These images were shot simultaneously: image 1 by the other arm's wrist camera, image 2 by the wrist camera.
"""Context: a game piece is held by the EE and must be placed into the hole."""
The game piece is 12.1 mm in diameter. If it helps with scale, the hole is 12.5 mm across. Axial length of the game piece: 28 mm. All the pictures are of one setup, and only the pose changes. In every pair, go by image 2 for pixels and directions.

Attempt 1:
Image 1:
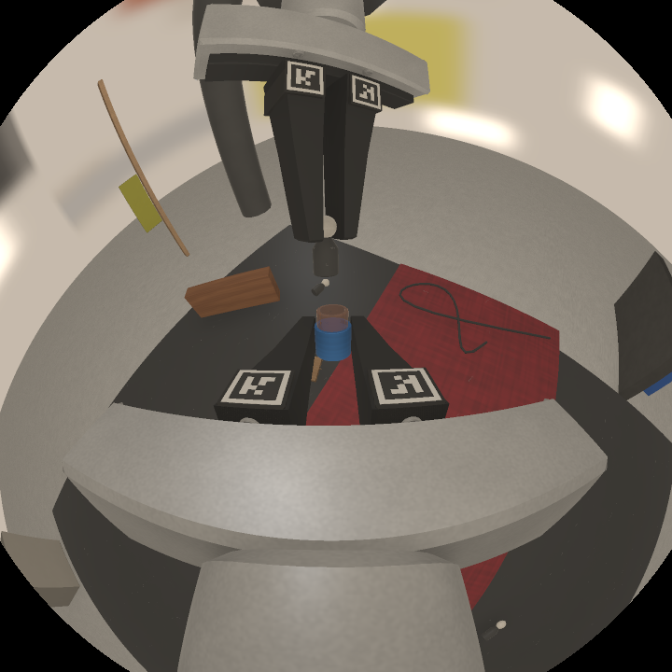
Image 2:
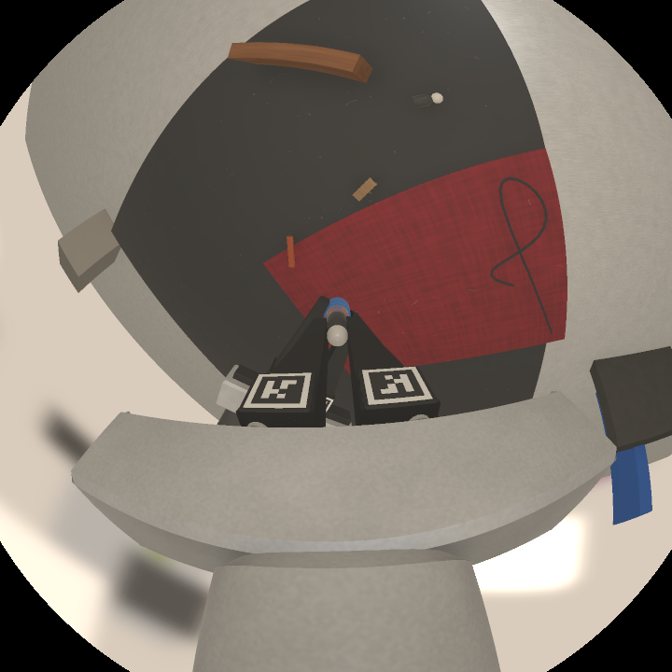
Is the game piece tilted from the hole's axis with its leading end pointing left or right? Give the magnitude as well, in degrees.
0°
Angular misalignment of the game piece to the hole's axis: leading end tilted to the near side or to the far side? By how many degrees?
0°
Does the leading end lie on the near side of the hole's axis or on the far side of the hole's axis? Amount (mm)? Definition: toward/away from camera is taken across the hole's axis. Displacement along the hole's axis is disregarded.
4.7 mm to the near side
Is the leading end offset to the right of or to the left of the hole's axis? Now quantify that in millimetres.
0.3 mm left
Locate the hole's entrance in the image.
(337, 319)

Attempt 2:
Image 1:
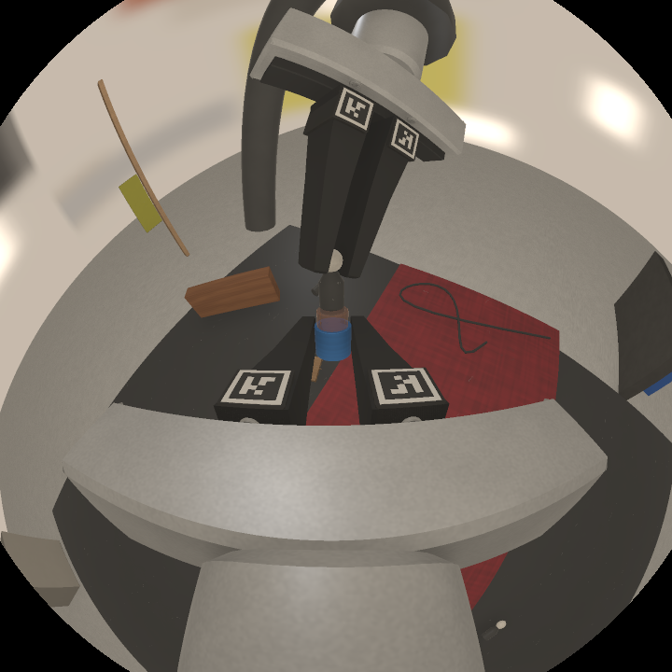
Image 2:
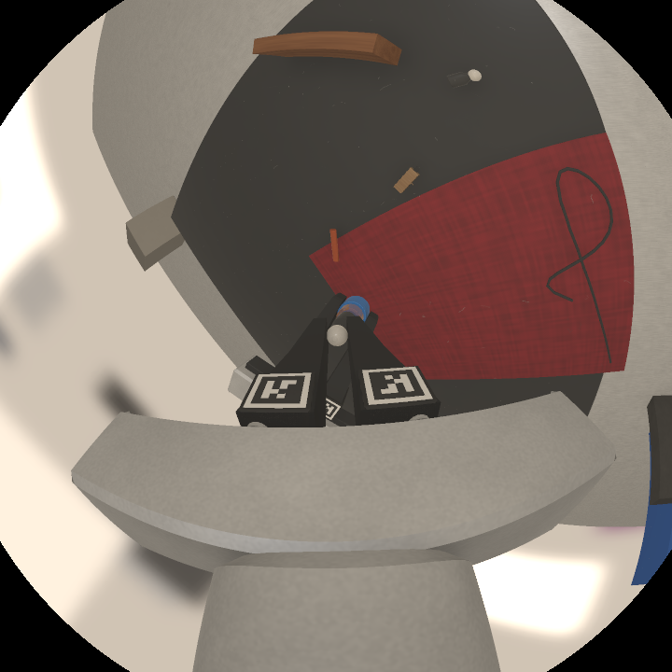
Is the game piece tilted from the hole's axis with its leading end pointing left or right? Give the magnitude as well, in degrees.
0°
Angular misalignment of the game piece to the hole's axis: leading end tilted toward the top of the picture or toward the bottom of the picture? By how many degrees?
0°
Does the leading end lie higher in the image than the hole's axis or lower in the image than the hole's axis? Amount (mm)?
0.0 mm
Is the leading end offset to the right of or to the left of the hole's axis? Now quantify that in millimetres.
0.1 mm left
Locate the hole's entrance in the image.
(348, 320)
